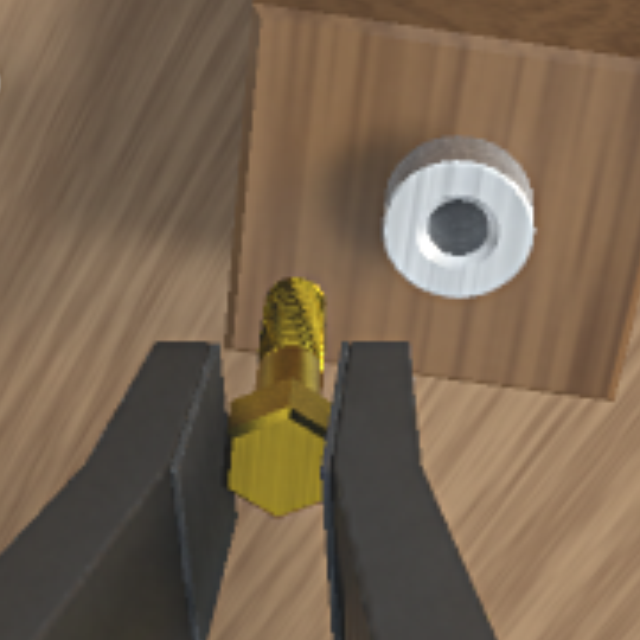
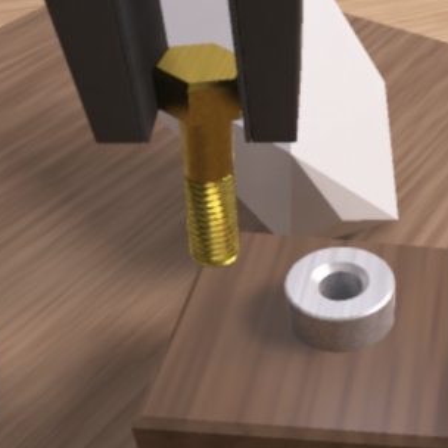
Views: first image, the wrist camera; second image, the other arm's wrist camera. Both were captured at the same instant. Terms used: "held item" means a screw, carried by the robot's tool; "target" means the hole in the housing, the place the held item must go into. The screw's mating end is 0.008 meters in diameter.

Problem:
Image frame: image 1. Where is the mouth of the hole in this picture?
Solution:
[457, 232]

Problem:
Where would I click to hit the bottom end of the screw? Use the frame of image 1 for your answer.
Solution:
[295, 303]

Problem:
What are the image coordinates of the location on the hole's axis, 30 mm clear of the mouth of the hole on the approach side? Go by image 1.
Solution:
[455, 348]

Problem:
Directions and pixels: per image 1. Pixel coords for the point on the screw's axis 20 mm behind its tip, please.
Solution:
[289, 386]

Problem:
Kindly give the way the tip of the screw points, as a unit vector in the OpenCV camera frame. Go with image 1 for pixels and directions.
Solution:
[-0.05, -0.47, 0.88]

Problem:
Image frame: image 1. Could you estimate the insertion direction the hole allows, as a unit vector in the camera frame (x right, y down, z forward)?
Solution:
[0.03, -0.47, 0.88]

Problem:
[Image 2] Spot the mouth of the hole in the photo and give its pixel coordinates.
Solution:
[340, 280]

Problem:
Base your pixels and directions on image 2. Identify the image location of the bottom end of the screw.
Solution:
[214, 253]

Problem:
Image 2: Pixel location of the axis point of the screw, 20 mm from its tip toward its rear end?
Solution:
[208, 155]

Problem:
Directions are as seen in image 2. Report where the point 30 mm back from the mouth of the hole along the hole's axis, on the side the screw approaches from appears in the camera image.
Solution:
[333, 146]

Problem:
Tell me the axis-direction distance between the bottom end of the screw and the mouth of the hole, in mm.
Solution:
11.2

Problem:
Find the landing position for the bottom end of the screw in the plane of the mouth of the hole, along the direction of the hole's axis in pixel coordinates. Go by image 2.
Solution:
[222, 300]

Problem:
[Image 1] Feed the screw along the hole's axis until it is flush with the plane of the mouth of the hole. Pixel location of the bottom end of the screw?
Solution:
[304, 262]

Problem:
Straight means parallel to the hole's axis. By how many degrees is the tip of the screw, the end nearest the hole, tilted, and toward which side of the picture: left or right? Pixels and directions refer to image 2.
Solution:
4° to the left

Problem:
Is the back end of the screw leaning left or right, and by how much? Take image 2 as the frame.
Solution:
Right, 4°

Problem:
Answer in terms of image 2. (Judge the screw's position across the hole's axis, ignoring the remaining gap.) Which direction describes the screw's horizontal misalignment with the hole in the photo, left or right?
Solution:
Left

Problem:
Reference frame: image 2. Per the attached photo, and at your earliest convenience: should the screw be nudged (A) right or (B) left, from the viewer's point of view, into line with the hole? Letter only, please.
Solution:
A

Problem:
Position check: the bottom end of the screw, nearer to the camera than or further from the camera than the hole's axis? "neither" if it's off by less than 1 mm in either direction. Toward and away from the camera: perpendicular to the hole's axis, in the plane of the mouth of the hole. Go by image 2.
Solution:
nearer
